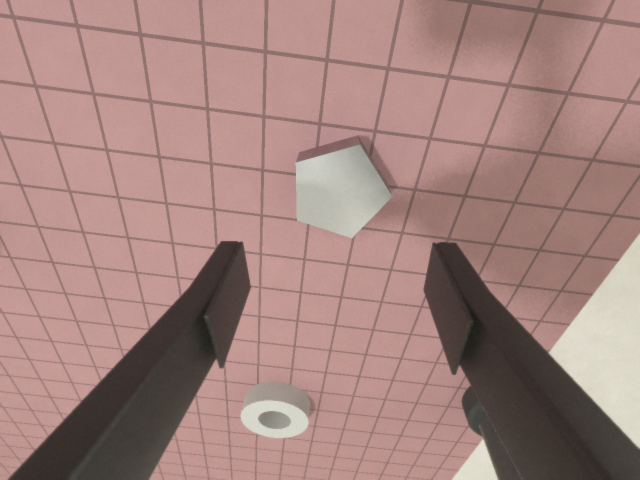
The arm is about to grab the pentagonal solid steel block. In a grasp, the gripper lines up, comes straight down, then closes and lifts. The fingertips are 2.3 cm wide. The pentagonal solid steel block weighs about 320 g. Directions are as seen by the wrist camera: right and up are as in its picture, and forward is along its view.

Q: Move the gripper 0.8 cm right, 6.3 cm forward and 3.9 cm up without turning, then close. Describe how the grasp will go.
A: It's held firmly, and lifts cleanly.

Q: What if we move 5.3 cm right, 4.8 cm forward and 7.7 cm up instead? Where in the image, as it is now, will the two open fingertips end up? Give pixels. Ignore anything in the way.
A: (365, 116) and (497, 114)

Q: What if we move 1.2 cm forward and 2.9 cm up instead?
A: (253, 195) and (418, 195)
